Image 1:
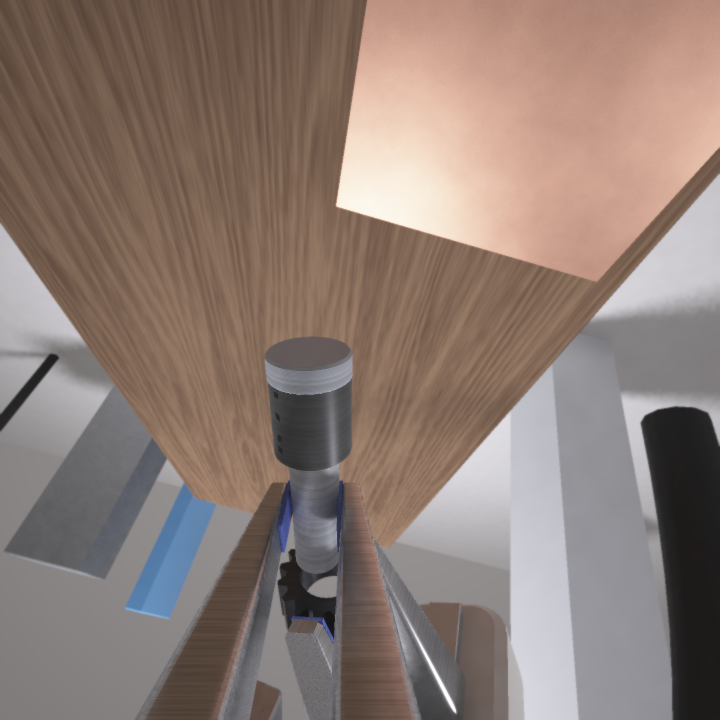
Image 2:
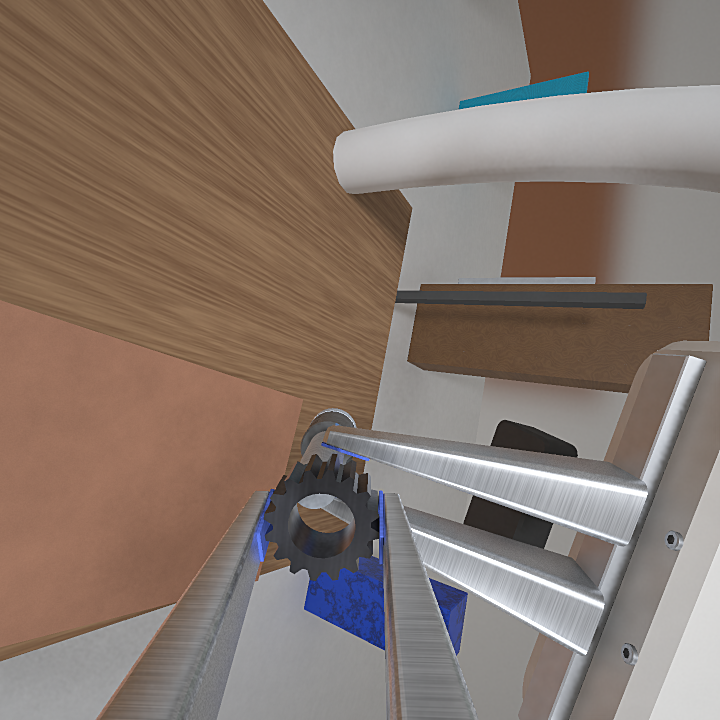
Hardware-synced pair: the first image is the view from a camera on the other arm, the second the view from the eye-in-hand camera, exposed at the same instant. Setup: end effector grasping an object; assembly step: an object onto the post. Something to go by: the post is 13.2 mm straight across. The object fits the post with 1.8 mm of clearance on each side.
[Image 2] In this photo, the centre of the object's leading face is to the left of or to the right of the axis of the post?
Right

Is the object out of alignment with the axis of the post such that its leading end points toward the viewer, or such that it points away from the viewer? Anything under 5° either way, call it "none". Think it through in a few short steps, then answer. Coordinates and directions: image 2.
If it were straight, the object would be seen about 23° from end-on
It's seen about 26° from end-on
Its rear end leans 26 - 23 = 3° away from the viewer, so its leading end points toward the viewer
Answer: none

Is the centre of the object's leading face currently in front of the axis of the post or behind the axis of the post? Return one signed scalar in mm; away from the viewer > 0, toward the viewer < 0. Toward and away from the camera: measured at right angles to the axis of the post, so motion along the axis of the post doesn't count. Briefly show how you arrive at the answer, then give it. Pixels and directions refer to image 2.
Image 2: leading end at (327, 504), post at (314, 485)
Image 1: leading end at (329, 570), post at (318, 554)
Let g be the gap along the axis, d the offset away from image 2's camera, and s the offset to the right in image 2
s ≈ 4.9 mm
In image 2 it looks 3.4 mm out along the axis: 0.37 g + 0.93 d - 0.05 s = 3.4
In image 1 it looks 4.5 mm out along the axis: 0.67 g + 0.11 d + 0.73 s = 4.5
Solving: g = 0.8 mm, d = 3.6 mm
Answer: 3.6

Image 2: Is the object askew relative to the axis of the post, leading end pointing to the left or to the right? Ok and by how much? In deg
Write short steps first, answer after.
Leading end at (327, 504)
10 mm back along its center line: (322, 521)
If it were straight, that would be at (323, 520)
The difference has a component of 0.0 px to the left
At about 3.96 px/mm, that's 0.0 / 3.96 = 0.0 mm
Its rear end leans asin(0.0 / 10) = 0° that way
Answer: 0°
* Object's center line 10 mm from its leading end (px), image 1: (331, 595)
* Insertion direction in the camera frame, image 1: [0.01, -0.92, -0.39]
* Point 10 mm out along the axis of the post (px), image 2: (308, 500)
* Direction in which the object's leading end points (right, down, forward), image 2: [0.03, -0.10, 0.99]
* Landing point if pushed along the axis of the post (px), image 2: (327, 503)
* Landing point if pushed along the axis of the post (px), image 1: (329, 568)

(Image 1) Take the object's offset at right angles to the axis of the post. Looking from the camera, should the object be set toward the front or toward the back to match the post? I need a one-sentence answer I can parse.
It should be set toward the back.

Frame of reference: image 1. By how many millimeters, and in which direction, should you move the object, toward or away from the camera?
5.3 mm away from the camera
